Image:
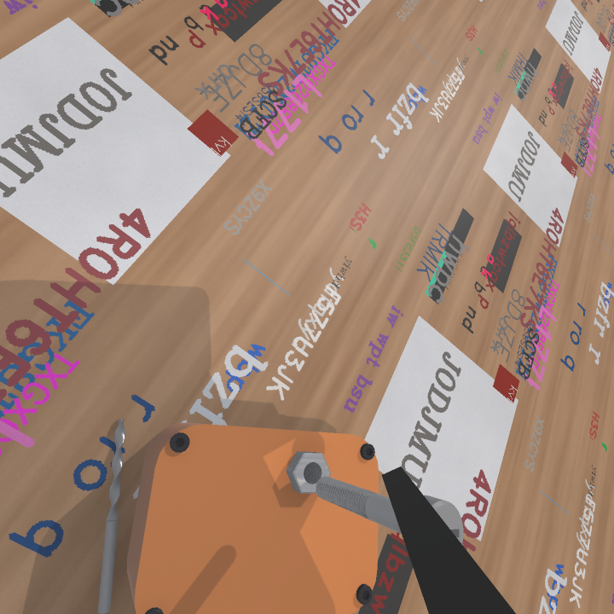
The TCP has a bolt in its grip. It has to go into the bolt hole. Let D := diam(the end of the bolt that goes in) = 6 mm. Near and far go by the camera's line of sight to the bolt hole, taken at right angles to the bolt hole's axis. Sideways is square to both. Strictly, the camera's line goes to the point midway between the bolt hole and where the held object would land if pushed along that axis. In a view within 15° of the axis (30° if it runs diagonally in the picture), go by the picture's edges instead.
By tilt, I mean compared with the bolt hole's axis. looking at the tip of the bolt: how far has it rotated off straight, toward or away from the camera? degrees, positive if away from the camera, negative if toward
-4°
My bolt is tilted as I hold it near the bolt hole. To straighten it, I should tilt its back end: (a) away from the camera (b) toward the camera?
b
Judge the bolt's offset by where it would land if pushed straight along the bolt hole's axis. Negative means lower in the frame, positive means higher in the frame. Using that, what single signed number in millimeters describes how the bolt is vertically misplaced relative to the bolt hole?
-2.8 mm
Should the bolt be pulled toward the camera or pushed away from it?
pushed
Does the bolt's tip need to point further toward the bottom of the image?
Yes
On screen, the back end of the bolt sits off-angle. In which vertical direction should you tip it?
Up
